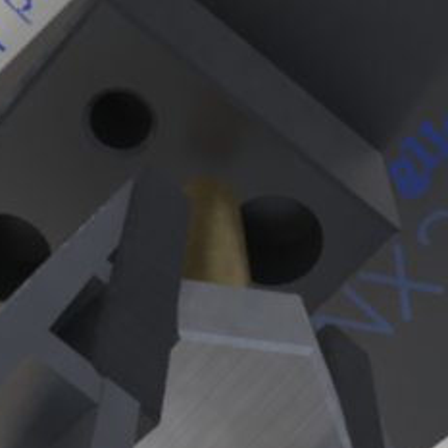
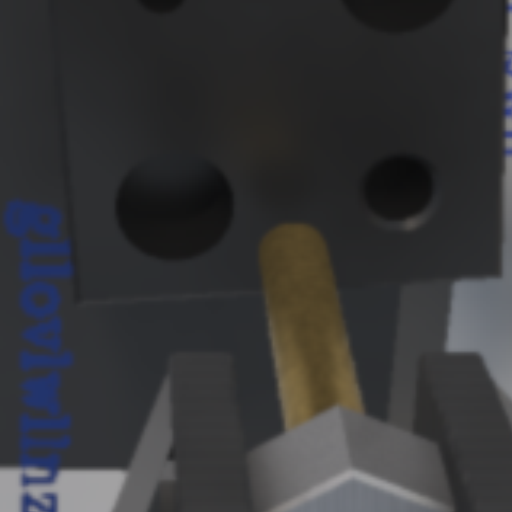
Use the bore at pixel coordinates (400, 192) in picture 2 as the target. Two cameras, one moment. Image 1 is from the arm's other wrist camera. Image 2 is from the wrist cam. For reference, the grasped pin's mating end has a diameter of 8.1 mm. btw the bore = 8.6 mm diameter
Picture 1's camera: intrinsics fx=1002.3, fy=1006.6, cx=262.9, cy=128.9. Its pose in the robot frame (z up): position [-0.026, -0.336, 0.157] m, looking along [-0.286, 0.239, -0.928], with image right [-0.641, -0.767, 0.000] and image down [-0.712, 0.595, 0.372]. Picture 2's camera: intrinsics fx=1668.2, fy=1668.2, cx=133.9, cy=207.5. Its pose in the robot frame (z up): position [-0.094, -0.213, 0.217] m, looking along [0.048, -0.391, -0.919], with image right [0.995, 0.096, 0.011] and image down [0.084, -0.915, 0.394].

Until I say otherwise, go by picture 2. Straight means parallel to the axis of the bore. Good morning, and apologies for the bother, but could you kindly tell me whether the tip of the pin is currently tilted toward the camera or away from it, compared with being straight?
Toward
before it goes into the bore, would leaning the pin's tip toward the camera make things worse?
yes
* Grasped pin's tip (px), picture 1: (207, 206)
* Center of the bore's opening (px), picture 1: (119, 123)
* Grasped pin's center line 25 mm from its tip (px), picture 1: (214, 289)
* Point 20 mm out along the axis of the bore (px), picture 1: (97, 185)
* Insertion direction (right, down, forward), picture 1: [0.00, -0.37, 0.93]
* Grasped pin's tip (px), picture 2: (292, 252)
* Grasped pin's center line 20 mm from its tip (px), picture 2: (311, 350)
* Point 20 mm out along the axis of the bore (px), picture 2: (428, 261)
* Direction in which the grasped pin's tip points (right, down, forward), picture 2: [-0.02, -0.50, 0.86]
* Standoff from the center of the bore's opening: 10.2 mm
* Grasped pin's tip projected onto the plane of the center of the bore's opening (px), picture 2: (284, 217)
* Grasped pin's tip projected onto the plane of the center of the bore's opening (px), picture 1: (211, 173)
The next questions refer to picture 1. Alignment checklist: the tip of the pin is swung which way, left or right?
left
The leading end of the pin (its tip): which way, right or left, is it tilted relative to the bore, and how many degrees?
Left, 3°
